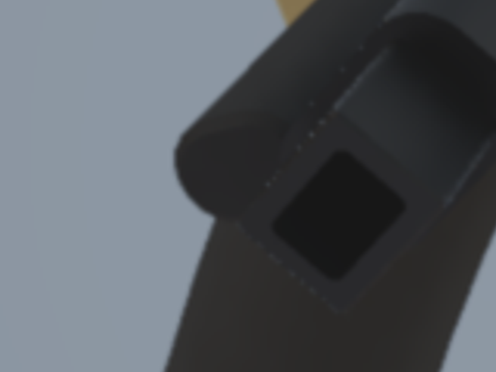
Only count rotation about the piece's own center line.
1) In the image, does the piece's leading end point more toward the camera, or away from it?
Toward
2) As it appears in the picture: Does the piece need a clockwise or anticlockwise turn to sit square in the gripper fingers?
Clockwise
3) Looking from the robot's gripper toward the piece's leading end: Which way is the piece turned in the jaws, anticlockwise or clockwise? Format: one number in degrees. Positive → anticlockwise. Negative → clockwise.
-31
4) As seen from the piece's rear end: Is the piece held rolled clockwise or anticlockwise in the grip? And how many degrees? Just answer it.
Clockwise, 31 degrees
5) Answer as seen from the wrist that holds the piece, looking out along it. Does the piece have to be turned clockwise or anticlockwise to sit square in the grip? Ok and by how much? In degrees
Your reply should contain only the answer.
Anticlockwise, 31 degrees
